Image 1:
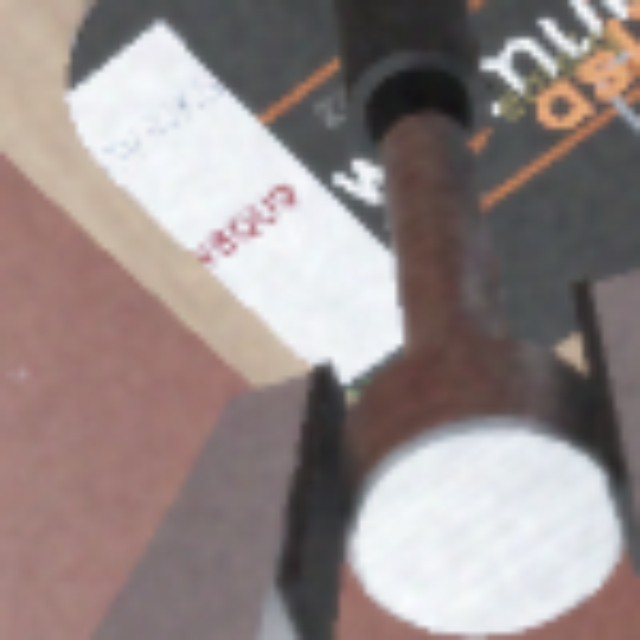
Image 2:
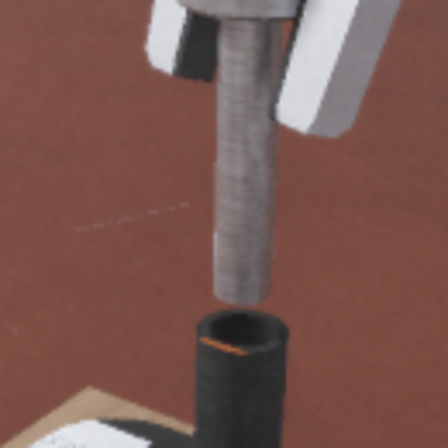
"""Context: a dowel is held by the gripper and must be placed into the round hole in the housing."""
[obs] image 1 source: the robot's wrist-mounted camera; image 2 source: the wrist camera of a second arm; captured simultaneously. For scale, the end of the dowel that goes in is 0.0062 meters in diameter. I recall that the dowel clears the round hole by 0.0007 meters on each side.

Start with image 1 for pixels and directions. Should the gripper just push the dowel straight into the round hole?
Yes. It's lined up and straight, so guide it straight in.
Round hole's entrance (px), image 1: (419, 115)
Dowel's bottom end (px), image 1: (425, 153)
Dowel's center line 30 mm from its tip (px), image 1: (471, 427)
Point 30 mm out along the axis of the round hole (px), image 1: (461, 373)
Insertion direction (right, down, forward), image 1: [-0.10, -0.48, 0.87]
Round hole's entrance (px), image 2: (242, 330)
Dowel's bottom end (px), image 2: (242, 291)
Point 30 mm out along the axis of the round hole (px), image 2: (252, 61)
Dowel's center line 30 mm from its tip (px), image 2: (251, 15)
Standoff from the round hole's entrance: 0.5 cm
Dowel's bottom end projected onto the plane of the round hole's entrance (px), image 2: (240, 330)
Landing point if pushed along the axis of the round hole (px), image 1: (420, 118)
